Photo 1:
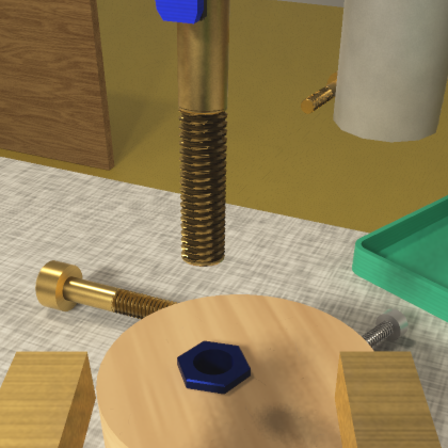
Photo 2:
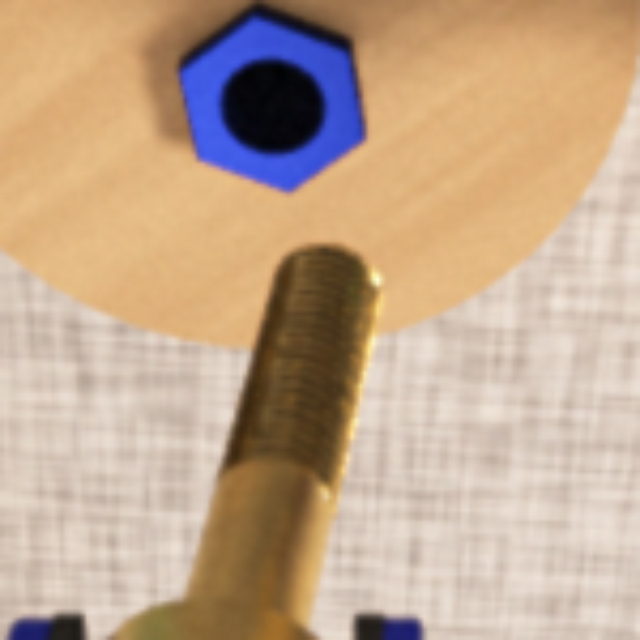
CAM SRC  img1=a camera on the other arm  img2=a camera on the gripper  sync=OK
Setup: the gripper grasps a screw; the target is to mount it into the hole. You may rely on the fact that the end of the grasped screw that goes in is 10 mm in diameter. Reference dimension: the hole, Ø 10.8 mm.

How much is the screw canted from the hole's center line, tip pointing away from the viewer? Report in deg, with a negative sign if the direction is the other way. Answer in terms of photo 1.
-6

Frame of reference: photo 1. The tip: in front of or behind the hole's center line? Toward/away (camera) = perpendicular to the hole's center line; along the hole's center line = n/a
in front

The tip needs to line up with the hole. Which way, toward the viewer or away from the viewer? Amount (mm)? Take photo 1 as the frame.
away, 6.6 mm
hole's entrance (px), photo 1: (213, 361)
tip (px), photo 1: (203, 257)
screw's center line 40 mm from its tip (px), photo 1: (203, 63)
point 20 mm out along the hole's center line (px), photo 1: (212, 298)
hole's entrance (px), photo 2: (272, 107)
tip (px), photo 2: (328, 287)
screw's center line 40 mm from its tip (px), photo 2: (256, 572)
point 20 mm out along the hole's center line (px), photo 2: (260, 207)
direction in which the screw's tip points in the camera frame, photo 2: [0.10, -0.65, 0.75]
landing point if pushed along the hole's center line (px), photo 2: (341, 102)
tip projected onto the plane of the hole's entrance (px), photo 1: (205, 378)

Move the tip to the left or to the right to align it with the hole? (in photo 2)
left

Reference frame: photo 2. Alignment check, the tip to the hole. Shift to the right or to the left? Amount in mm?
left, 6.8 mm

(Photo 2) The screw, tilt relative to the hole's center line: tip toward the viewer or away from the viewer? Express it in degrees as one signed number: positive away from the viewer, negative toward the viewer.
-2

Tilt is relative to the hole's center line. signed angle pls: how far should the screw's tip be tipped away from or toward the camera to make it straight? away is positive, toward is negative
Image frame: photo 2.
+2°
